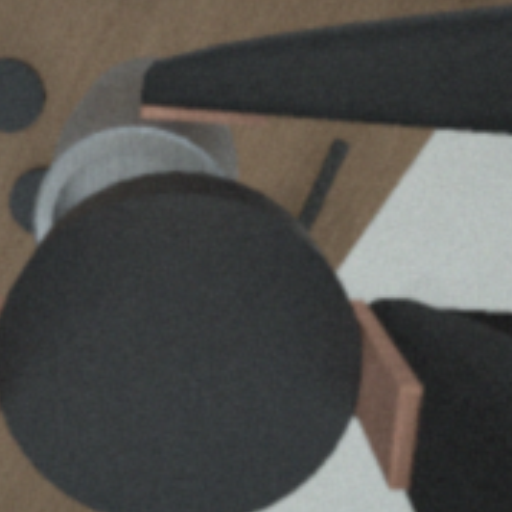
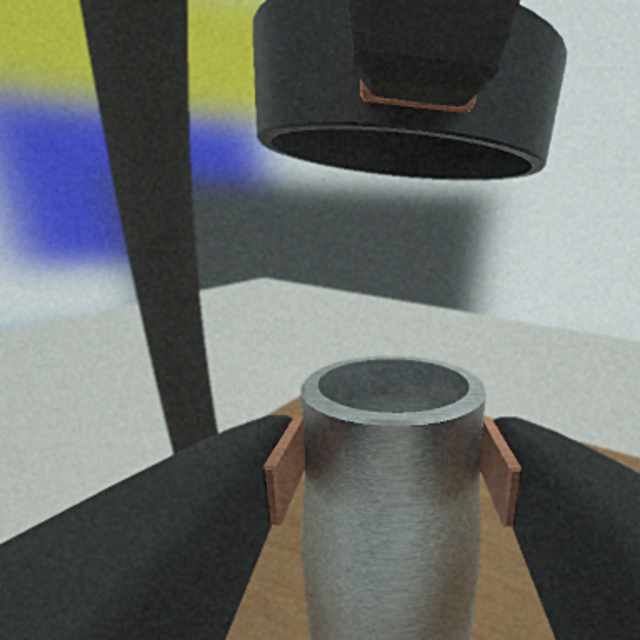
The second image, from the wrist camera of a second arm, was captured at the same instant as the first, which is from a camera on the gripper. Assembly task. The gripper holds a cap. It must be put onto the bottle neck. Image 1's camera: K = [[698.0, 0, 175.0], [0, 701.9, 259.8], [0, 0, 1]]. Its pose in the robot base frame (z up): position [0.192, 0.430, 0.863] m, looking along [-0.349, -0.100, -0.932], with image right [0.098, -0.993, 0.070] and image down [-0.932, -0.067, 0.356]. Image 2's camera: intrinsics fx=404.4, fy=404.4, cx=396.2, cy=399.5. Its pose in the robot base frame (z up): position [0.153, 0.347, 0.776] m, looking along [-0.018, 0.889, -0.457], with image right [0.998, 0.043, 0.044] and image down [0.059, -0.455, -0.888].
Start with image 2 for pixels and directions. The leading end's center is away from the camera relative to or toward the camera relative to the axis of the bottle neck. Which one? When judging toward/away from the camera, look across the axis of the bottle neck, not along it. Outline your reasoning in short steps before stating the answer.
Image 2: leading end at [402, 160], bottle neck at [393, 381]
Image 1: leading end at [177, 331], bottle neck at [136, 231]
Let g be the gap along the axis, d the offset away from image 2's camera, and s the offset to the right in image 2
s ≈ 0.9 mm
In image 2 it looks 34.4 mm out along the axis: 0.94 g + 0.35 d = 34.4
In image 1 it looks 7.4 mm across the axis (right is positive): -0.99 d - 0.11 s = 7.4
Solving: g = 39.4 mm, d = -7.6 mm
=> Toward
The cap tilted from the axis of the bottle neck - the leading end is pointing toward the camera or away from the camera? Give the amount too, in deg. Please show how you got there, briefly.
If it were straight, the cap would be seen about 97° from end-on
It's seen about 98° from end-on
Its tail end leans 98 - 97 = 1° away from the camera, so its leading end points toward the camera
=> Toward, 1°
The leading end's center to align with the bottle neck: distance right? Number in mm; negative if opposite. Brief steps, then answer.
Leading end at [402, 160], bottle neck at [393, 381]
Gap along the axis ≈ 39.5 mm
Pushed straight on, it lands at [397, 395]
Its miss has a component of 4.2 px right
Scale that way ≈ 4.93 px/mm
Offset = 4.2 / 4.93 = 0.9 mm
=> -0.9
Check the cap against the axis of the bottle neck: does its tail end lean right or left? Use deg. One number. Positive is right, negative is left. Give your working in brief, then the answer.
Leading end at [402, 160]
10 mm back along its center line: [408, 82]
If it were straight, that would be at [403, 81]
The difference has a component of 4.6 px right
At about 6.84 px/mm, that's 4.6 / 6.84 = 0.7 mm
Its tail end leans asin(0.7 / 10) = 4° that way, so its leading end points left
=> 4
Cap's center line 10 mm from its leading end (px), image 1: [177, 365]
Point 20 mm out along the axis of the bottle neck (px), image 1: [129, 274]
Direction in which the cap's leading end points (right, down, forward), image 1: [0.01, -0.32, 0.95]
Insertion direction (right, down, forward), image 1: [0.00, -0.38, 0.93]
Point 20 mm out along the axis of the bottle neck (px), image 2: [395, 283]
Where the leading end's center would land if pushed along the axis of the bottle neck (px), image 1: [177, 229]
